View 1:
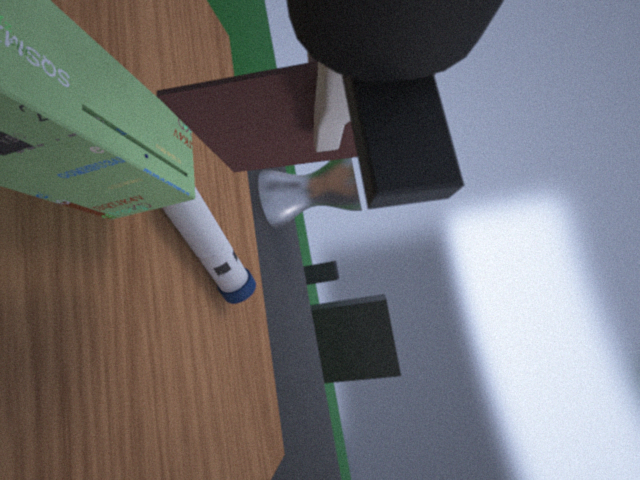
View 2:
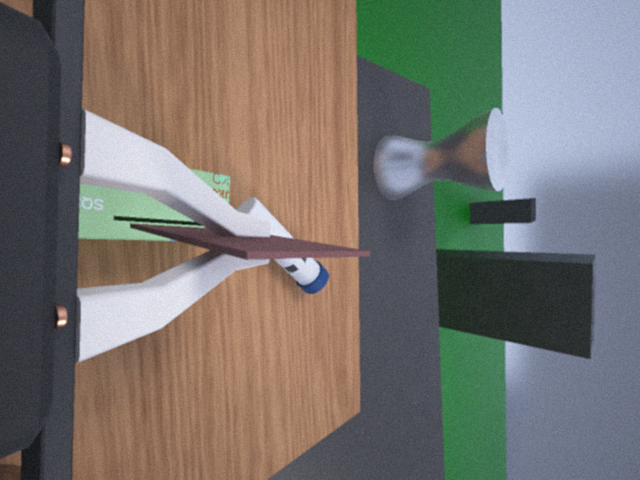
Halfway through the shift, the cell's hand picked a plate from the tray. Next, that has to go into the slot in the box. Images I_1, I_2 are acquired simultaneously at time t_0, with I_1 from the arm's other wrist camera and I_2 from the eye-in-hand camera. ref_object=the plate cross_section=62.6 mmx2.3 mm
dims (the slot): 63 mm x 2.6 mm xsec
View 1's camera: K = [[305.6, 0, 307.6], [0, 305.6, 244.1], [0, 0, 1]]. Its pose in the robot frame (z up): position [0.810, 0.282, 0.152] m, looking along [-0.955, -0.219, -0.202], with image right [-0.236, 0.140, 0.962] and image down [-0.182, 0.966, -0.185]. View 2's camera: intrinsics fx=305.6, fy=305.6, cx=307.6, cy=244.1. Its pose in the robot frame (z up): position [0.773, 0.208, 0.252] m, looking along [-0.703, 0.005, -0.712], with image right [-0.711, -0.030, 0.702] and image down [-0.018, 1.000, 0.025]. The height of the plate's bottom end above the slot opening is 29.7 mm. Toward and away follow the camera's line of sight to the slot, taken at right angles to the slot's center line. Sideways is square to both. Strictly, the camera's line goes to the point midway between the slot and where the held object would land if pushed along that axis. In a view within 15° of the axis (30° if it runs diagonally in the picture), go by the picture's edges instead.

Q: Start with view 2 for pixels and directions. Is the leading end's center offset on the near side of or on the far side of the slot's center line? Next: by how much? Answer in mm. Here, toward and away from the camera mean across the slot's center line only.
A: 1 mm to the near side
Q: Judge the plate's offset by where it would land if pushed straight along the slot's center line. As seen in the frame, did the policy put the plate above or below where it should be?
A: Below
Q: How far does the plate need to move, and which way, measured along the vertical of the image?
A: 5 mm toward the top
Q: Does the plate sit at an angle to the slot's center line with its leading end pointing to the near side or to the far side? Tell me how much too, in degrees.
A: 2° to the near side
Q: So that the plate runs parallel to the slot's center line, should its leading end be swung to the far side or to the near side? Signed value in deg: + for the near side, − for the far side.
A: -2
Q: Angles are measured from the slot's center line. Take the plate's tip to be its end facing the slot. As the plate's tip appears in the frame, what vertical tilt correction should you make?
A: Tip tilted down
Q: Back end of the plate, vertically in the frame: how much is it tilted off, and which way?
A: 6°, down
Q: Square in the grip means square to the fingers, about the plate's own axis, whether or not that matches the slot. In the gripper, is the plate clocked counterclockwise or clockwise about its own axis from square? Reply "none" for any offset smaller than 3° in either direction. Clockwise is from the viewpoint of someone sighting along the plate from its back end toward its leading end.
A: none
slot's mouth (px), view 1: [145, 148]
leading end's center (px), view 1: [203, 140]
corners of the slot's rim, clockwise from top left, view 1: [82, 103], [187, 173], [187, 177], [82, 109]
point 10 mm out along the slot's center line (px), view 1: [164, 142]
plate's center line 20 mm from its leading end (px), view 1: [246, 134]
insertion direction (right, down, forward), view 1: [-0.96, 0.19, 0.20]
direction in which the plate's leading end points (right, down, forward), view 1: [-0.98, 0.08, 0.18]
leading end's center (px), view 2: [193, 228]
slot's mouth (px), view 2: [172, 222]
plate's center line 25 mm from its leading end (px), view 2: [217, 233]
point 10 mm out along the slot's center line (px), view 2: [179, 221]
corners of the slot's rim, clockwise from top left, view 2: [113, 215], [219, 223], [219, 227], [113, 220]
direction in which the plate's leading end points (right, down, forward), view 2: [-0.73, -0.13, 0.67]
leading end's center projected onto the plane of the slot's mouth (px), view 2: [172, 229]
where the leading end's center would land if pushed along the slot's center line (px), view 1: [145, 157]
